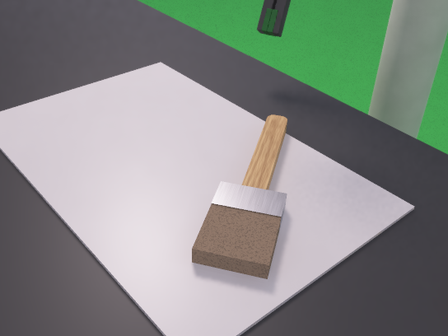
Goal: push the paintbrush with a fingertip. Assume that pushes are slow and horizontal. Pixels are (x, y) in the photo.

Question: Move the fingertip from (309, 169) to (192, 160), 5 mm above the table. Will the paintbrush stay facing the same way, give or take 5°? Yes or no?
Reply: No
